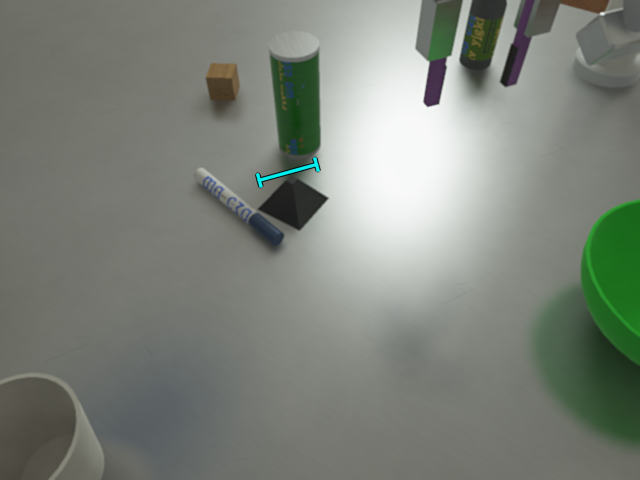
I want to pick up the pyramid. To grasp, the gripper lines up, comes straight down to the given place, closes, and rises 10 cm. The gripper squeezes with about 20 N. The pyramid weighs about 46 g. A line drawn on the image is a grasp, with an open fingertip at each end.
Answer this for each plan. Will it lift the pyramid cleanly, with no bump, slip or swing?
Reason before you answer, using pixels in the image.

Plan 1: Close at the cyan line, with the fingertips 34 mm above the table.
Open fingertips: [259, 180] and [316, 164]
Way in: clear.
Between the pads: nothing. They close 2 mm short of it.
Answer: No
